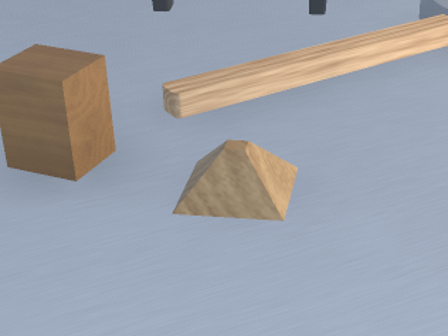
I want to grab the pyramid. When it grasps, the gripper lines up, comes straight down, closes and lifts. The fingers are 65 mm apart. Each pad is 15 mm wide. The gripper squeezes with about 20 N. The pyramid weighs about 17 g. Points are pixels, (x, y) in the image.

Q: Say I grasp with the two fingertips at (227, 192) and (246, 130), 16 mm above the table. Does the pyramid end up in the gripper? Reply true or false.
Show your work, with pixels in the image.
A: Way in: clear.
The fingers overlap it by 8 mm from their tips.
They meet a corner or a slope.
That's too steep for friction to hold.
Answer: false
